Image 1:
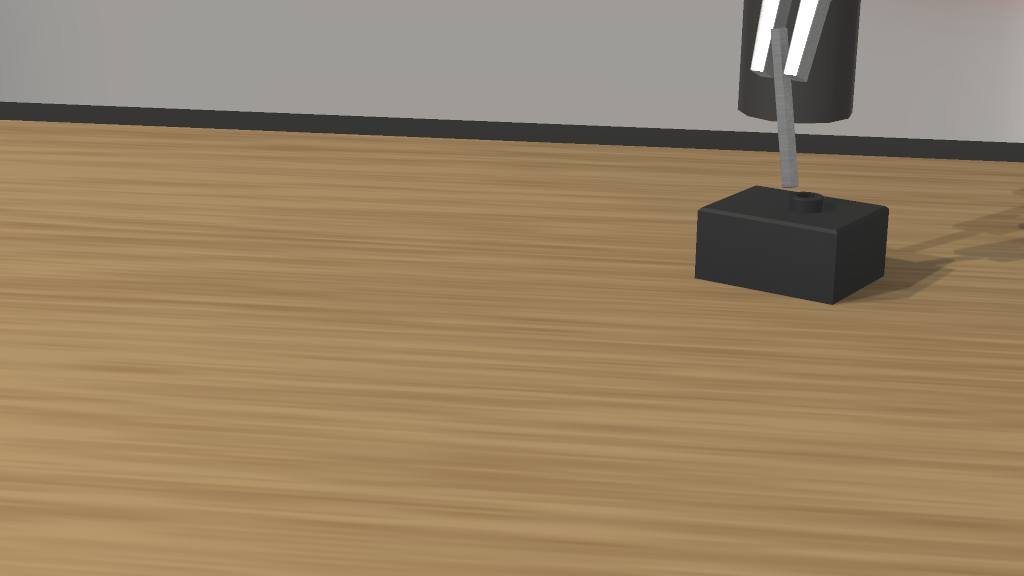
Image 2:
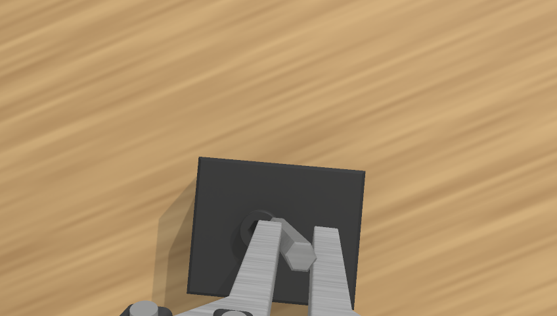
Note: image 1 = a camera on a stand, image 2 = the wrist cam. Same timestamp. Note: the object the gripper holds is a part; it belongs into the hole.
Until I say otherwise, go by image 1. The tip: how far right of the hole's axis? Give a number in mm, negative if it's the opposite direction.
-6.0
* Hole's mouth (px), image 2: [259, 231]
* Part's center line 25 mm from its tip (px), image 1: [785, 119]
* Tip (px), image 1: [790, 186]
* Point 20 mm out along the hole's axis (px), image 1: [809, 142]
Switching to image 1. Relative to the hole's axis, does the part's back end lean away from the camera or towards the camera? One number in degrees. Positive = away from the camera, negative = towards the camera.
3
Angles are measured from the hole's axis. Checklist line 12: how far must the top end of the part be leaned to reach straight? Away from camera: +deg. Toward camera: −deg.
-3°
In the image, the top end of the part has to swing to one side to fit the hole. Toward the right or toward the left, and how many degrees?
Toward the right, 7°
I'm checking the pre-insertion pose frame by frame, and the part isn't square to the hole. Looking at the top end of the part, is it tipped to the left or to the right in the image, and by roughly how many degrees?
To the left, about 7°
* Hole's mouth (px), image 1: [806, 195]
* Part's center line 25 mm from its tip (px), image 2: [284, 237]
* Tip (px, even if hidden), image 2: [276, 227]
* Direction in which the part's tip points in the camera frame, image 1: [0.11, 0.97, 0.22]
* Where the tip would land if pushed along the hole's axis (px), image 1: [789, 194]
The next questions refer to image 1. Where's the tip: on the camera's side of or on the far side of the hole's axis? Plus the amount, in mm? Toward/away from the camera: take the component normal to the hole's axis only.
0.4 mm to the far side
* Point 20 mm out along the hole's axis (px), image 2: [253, 239]
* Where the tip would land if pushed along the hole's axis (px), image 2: [277, 226]
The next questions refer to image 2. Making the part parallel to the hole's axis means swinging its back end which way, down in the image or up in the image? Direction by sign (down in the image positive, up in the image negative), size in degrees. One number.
0
